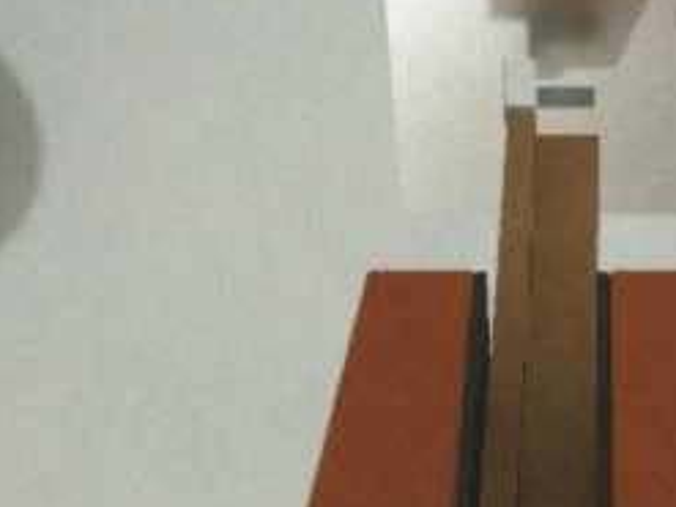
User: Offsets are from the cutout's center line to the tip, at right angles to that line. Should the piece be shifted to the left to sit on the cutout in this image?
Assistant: Yes

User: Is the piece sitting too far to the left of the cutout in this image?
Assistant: No

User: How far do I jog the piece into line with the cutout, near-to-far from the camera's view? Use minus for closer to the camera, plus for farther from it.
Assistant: +0.6 mm

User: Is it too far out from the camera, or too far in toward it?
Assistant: Too far in toward the camera, 0.6 mm.

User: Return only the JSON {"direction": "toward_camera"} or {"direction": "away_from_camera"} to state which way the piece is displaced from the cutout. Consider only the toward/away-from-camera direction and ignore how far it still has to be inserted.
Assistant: {"direction": "toward_camera"}

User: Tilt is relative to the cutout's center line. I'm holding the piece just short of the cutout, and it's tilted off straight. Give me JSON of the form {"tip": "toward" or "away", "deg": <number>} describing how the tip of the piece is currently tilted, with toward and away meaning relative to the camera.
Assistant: {"tip": "away", "deg": 2}

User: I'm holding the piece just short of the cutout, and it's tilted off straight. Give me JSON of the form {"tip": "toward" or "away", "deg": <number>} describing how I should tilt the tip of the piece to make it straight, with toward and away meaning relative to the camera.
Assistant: {"tip": "toward", "deg": 2}

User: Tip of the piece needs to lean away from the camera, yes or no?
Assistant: No
